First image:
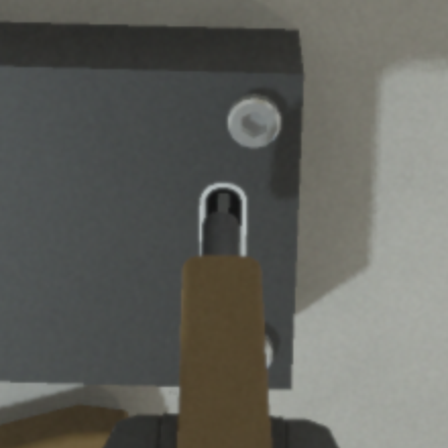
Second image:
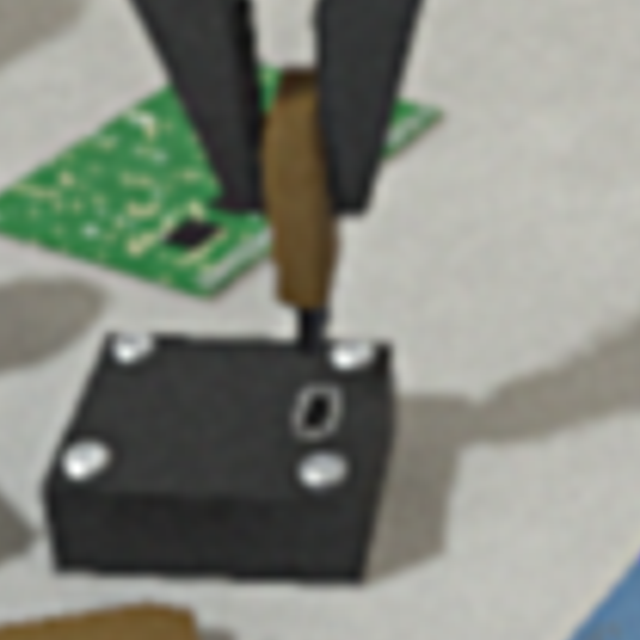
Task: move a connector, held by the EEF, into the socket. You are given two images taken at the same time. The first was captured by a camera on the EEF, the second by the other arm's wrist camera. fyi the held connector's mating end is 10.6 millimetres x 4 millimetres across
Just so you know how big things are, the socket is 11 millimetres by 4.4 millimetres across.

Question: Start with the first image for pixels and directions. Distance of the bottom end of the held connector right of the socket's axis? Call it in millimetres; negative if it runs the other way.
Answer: -0.3
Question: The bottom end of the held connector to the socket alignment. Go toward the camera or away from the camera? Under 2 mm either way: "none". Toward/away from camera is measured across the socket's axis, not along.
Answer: Away
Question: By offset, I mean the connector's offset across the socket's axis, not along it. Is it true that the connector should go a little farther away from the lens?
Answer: Yes
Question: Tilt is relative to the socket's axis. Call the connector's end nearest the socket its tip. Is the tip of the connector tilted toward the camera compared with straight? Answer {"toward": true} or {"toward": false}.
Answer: {"toward": true}
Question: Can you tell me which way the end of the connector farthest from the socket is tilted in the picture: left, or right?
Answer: Right
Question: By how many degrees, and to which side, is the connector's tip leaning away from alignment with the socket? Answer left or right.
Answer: 2 degrees, left
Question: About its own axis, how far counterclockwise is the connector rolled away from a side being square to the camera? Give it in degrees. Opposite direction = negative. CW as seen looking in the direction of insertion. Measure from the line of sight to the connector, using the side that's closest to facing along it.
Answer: -2
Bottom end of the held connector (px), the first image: [219, 252]
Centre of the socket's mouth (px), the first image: [222, 230]
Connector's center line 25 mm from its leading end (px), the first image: [221, 415]
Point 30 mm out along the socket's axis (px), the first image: [217, 376]
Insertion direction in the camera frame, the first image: [0.01, -0.25, 0.97]
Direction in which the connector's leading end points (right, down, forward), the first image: [-0.01, -0.37, 0.93]
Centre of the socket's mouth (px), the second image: [317, 412]
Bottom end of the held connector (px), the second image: [314, 334]
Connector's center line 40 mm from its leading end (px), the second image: [297, 102]
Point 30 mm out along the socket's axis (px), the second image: [303, 234]
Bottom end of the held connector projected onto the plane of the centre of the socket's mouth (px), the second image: [319, 399]
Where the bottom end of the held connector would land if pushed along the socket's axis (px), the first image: [221, 205]
